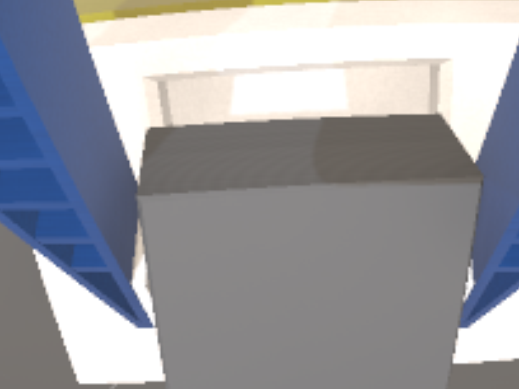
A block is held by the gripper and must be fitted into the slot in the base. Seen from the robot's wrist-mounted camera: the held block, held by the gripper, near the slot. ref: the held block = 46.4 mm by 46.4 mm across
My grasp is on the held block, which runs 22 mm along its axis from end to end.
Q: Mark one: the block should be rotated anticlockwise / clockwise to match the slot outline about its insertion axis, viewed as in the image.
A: anticlockwise
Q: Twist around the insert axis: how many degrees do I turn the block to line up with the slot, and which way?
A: 3°, counterclockwise
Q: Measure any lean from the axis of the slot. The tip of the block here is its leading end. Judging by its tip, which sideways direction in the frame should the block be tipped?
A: Right
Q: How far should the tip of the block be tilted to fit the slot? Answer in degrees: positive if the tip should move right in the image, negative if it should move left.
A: +5°
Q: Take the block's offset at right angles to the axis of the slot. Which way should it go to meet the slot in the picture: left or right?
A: Right
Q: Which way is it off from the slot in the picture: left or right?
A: Left
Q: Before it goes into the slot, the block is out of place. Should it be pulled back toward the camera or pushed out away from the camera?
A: Pulled back
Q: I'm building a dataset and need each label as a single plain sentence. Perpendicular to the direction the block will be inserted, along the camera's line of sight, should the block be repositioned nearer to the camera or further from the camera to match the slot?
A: It should be repositioned nearer to the camera.
